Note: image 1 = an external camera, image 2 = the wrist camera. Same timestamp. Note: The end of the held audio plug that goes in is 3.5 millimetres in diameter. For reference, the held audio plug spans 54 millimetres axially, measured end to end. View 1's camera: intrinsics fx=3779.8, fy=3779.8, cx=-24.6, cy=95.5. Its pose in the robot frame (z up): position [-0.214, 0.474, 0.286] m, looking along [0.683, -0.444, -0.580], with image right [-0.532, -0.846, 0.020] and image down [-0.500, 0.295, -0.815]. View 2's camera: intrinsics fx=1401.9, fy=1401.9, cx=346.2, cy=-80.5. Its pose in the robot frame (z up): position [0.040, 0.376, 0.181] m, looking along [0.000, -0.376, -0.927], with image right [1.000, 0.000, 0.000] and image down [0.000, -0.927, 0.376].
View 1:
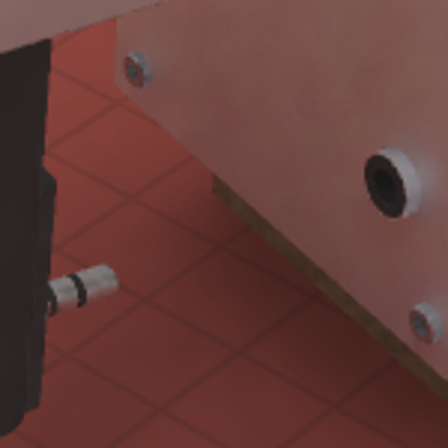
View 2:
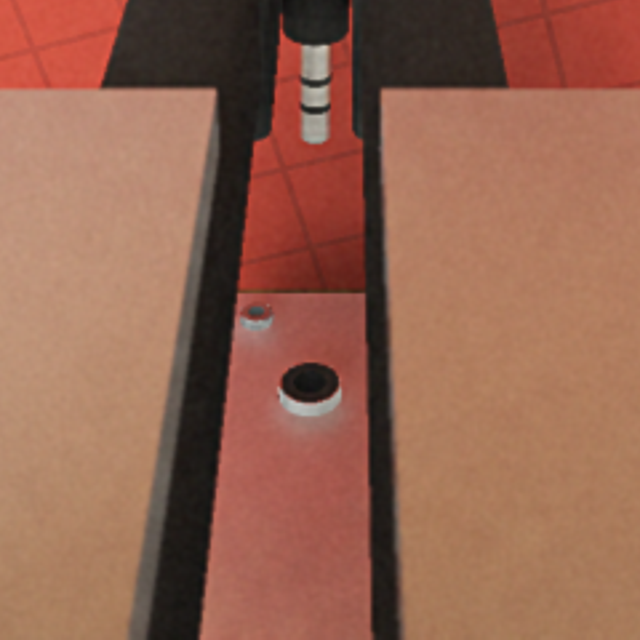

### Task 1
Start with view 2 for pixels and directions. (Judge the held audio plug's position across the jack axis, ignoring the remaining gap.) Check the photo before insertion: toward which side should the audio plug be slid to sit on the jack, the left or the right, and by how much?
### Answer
The left, 0.9 mm
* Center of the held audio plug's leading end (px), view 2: [315, 138]
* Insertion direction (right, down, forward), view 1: [0.85, -0.29, 0.44]
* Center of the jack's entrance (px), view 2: [310, 382]
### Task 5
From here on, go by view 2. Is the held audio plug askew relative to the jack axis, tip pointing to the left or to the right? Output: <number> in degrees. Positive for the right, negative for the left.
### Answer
-1
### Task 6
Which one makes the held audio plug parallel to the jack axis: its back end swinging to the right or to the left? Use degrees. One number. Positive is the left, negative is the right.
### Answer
+1
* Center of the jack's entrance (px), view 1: [385, 186]
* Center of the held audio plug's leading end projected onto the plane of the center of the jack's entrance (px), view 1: [380, 176]
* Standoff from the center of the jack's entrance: 34.9 mm
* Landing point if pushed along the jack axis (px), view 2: [317, 386]
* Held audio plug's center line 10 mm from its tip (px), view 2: [315, 61]
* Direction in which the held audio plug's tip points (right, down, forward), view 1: [0.85, -0.24, 0.46]
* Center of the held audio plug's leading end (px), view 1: [111, 279]
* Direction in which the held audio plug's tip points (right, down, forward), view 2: [-0.02, 0.91, 0.42]
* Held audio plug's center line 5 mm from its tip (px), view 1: [70, 292]
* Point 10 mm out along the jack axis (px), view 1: [310, 215]
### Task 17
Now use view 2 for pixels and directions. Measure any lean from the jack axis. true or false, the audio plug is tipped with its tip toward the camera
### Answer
false
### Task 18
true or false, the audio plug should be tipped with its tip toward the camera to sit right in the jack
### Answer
true
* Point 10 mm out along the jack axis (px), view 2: [309, 315]
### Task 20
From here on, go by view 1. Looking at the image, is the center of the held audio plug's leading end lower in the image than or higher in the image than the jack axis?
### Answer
Higher
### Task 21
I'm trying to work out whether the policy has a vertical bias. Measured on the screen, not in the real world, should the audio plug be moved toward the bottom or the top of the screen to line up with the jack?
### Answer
Bottom
